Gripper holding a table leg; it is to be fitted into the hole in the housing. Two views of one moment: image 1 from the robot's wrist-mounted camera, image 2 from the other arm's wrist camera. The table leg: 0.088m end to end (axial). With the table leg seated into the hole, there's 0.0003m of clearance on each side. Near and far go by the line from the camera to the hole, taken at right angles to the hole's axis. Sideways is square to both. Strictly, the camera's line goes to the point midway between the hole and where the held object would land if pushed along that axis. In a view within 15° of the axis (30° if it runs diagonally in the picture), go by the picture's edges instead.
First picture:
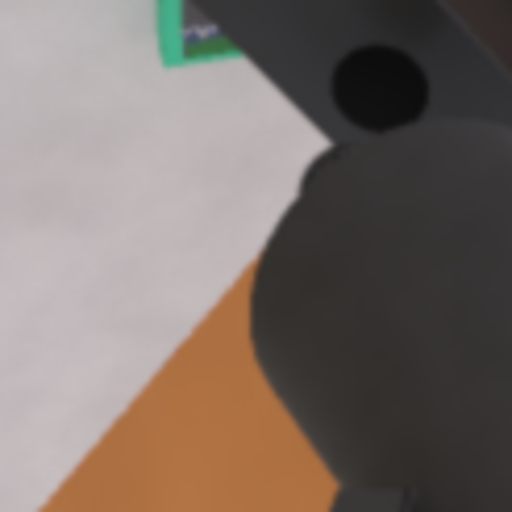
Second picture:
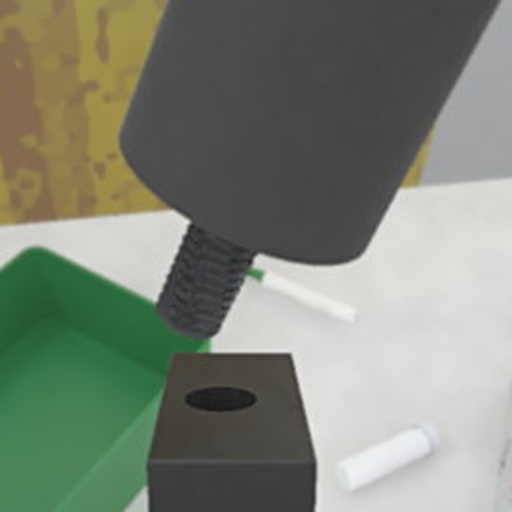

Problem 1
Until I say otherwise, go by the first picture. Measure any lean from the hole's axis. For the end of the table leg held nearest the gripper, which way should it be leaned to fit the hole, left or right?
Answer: left
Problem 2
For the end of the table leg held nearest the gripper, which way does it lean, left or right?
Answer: right
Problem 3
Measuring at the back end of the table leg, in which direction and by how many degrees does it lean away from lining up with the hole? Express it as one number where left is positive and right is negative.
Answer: -27.6°
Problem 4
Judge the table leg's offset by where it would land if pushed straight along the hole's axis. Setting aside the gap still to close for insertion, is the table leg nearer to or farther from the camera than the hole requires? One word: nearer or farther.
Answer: farther
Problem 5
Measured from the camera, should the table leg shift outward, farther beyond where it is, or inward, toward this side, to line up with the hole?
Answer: Inward
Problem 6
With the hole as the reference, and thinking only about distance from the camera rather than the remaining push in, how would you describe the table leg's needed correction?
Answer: Closer to the camera
